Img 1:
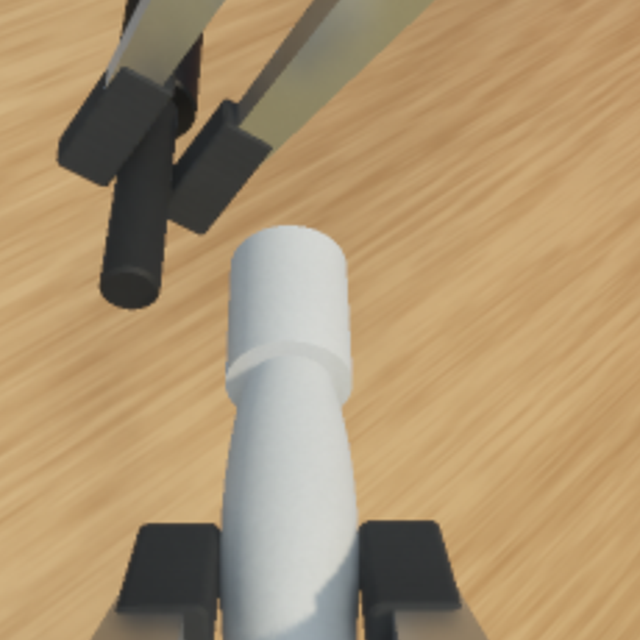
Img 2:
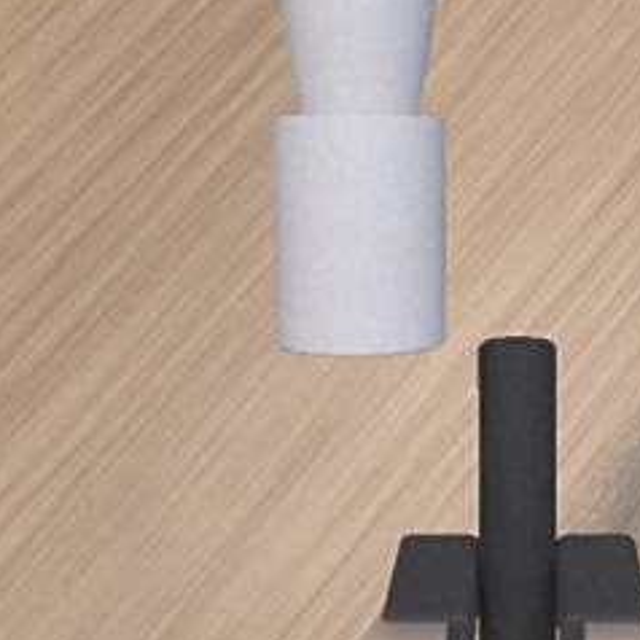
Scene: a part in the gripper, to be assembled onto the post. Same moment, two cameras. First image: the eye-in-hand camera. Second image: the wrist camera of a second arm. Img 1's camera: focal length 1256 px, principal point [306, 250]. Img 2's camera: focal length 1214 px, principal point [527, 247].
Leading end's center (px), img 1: [288, 267]
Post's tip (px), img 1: [129, 291]
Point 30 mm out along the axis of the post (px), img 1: [108, 452]
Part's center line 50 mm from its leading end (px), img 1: [289, 570]
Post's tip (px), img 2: [517, 341]
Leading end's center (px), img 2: [362, 343]
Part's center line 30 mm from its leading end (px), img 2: [359, 36]
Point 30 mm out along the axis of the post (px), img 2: [517, 78]
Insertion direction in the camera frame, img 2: [0.00, 1.00, 0.08]
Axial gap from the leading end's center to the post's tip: 2.8 mm
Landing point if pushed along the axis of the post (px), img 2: [362, 371]
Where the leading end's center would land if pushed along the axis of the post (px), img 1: [288, 254]
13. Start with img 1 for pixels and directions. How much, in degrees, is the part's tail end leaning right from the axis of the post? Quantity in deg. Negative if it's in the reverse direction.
0.0
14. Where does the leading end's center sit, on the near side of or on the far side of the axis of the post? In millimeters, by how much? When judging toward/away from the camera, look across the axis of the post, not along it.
Near side, 9.6 mm
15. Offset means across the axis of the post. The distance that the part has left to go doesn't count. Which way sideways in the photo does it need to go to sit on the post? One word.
left
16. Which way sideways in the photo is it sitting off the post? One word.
right
